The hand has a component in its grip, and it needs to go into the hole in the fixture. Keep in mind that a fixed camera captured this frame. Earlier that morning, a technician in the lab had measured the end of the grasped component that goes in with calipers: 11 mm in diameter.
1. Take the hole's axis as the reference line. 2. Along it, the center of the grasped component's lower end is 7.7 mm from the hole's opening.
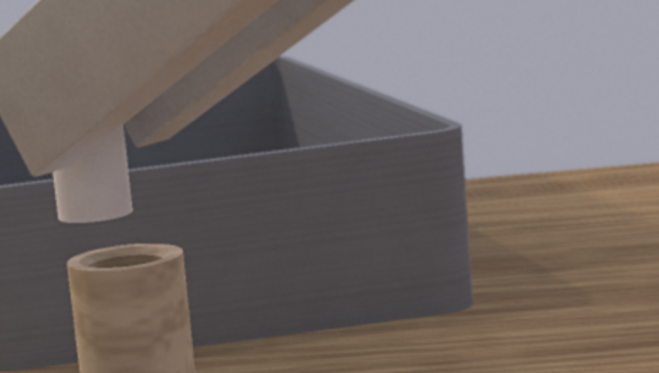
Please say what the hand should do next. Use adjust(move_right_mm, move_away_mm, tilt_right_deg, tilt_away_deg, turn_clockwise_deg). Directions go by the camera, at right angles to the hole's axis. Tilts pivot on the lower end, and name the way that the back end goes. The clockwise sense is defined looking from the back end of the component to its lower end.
adjust(3.6, 4.2, 0, 0, 0)
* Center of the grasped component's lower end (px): (95, 214)
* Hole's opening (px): (124, 256)
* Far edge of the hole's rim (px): (123, 249)
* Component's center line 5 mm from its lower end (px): (91, 181)
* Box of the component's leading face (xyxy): [58, 206, 132, 222]
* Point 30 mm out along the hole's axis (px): (102, 58)
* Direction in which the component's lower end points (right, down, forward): [0.12, 0.97, 0.22]
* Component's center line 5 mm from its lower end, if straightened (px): (91, 181)
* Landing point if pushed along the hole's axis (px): (101, 265)
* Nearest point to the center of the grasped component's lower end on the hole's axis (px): (119, 206)
